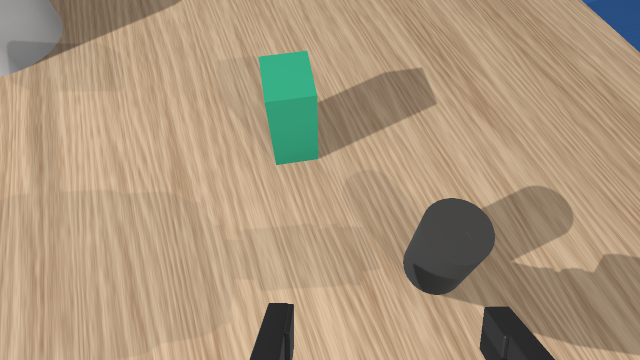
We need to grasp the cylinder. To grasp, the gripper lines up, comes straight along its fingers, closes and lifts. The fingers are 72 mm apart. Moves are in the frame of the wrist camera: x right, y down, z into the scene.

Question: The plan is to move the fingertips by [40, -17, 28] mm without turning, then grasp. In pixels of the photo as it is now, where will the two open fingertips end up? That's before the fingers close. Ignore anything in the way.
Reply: [385, 265] and [544, 267]

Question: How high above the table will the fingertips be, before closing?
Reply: 47 mm

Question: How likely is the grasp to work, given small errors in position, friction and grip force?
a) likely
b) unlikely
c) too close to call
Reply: b

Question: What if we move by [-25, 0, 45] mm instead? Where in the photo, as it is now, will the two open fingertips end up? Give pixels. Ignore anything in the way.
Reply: [249, 292] and [394, 294]
